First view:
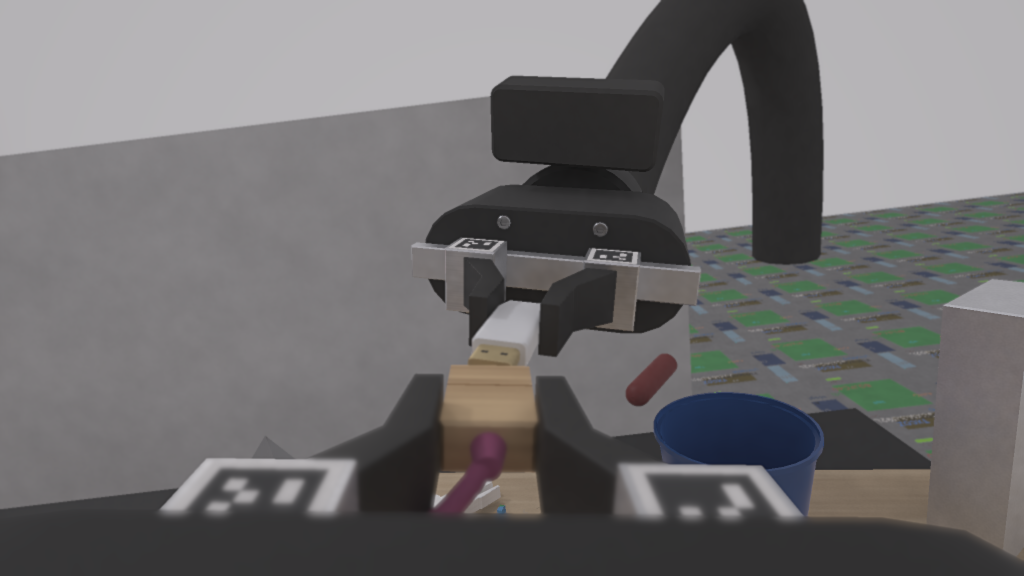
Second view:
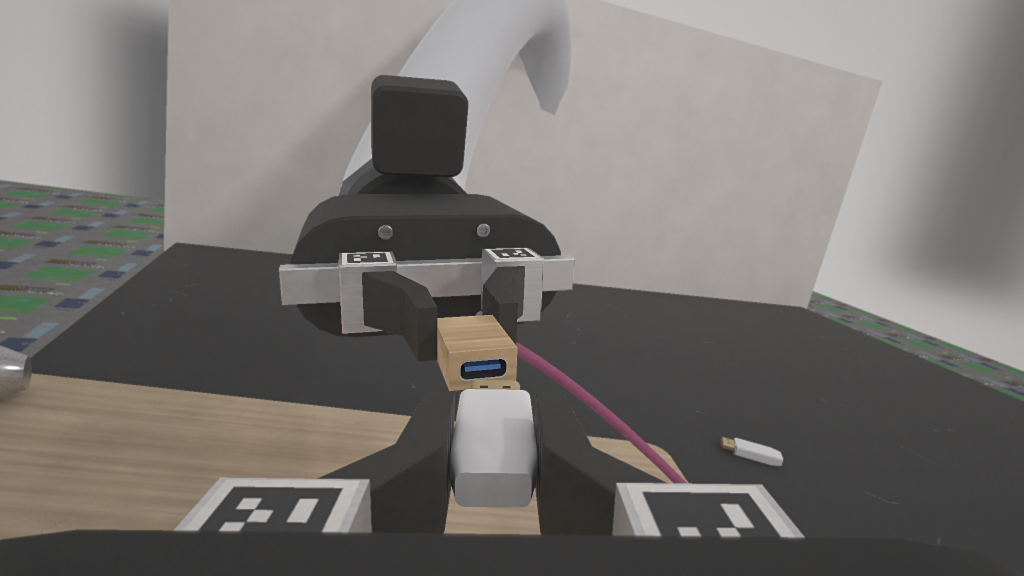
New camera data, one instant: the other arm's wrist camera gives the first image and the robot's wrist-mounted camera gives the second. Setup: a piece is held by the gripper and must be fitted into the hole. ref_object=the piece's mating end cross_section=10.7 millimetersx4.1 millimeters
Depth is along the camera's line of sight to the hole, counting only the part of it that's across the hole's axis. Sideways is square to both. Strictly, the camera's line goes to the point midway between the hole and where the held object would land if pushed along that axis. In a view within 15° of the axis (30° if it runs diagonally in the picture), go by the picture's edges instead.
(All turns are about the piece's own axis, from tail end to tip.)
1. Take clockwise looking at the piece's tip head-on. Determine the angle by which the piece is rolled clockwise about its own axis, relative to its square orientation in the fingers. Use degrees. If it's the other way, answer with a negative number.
0.0
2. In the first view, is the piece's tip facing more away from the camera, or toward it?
Toward
